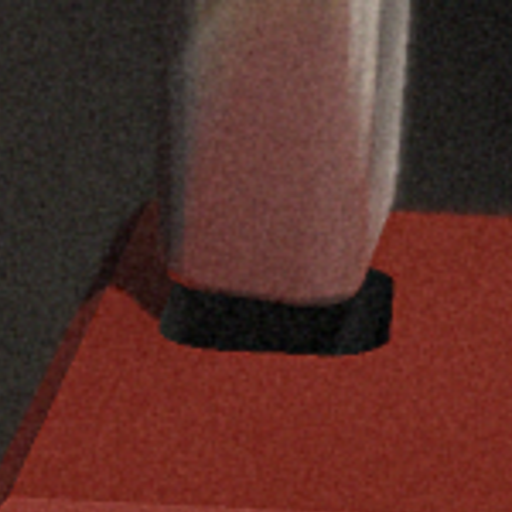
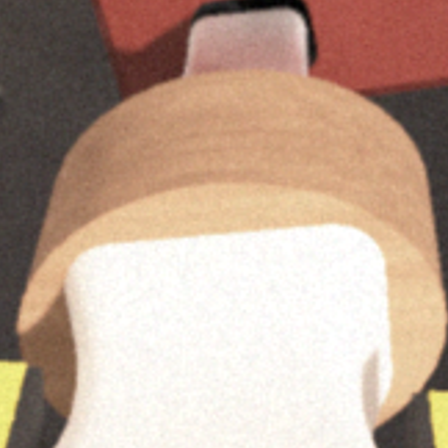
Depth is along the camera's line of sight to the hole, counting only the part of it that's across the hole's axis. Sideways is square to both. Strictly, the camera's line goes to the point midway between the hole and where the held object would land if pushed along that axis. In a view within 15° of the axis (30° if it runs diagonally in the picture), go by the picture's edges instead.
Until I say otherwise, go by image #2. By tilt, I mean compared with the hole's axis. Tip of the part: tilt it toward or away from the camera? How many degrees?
Toward, 7.8°
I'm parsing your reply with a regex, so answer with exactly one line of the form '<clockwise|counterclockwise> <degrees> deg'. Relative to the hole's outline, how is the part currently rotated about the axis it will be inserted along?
clockwise 7.4 deg
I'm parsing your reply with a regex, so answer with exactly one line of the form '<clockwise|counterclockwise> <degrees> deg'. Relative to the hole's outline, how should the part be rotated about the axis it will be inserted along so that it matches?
counterclockwise 7.4 deg
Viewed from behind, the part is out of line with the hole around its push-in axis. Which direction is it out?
Clockwise
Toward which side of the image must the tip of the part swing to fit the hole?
Right
